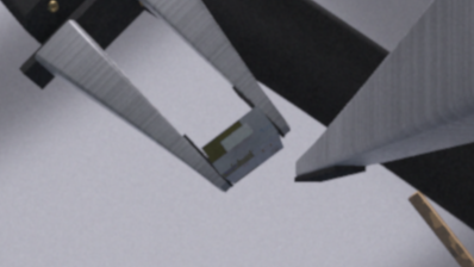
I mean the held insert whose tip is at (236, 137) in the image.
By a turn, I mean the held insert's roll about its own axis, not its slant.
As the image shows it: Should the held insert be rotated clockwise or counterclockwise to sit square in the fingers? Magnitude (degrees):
Counterclockwise, 7 deg
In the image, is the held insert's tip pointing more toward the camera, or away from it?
Toward
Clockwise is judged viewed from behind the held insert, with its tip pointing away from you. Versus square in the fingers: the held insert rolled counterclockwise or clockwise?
Counterclockwise
